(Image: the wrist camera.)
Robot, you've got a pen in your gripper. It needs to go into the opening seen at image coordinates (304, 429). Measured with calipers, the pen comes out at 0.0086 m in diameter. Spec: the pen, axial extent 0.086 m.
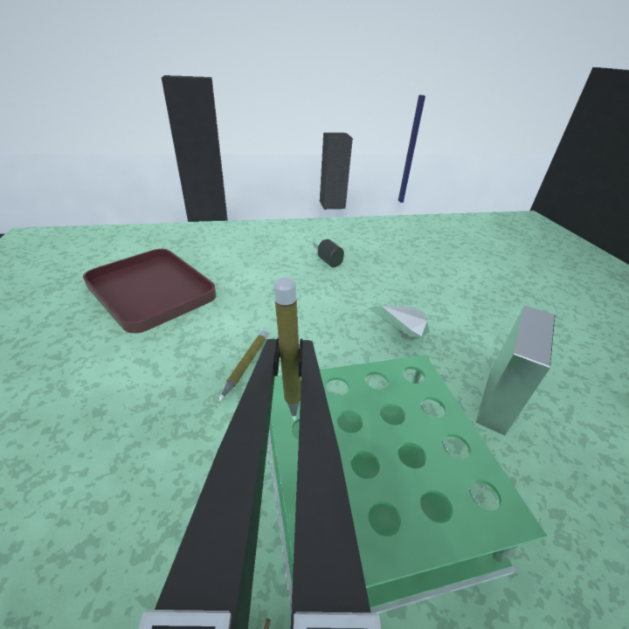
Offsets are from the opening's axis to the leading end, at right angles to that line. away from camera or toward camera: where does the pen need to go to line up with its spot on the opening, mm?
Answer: away from camera, 10 mm

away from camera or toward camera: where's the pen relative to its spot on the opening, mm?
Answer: toward camera, 10 mm

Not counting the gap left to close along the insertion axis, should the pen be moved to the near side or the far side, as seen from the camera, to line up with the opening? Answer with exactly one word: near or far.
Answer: far

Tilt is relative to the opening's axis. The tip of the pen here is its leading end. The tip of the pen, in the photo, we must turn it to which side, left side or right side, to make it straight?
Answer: left

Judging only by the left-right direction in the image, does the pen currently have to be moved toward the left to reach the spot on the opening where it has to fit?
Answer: No

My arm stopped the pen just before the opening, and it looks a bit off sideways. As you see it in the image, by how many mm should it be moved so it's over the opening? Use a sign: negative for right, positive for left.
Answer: -6 mm
